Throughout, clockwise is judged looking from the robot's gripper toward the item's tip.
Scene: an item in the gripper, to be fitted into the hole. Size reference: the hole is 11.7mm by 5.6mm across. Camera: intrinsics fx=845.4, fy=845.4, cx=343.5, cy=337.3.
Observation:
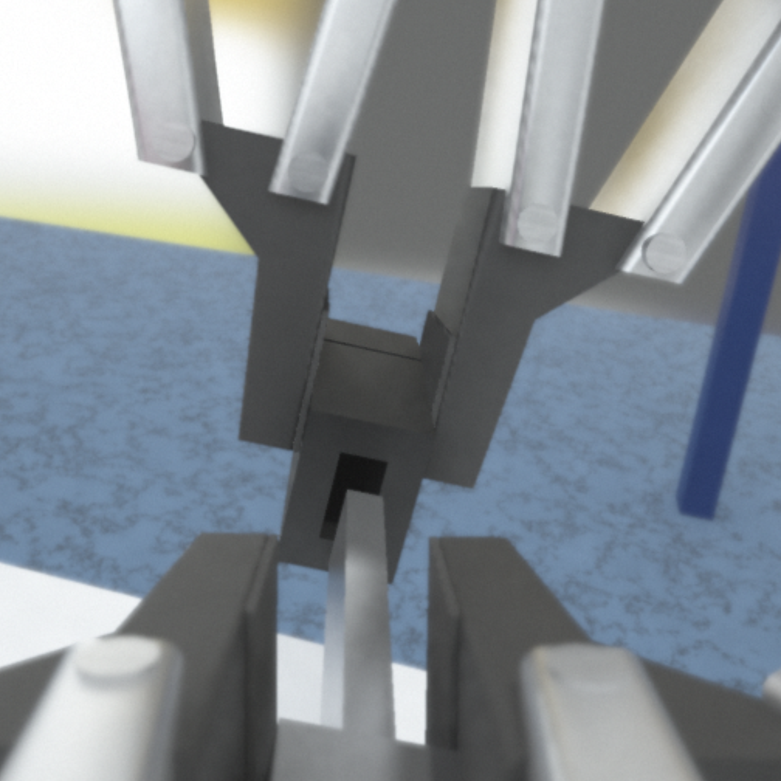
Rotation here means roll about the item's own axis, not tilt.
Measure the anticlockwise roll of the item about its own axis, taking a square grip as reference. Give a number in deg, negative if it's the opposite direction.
-12
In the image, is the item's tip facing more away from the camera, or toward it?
Away
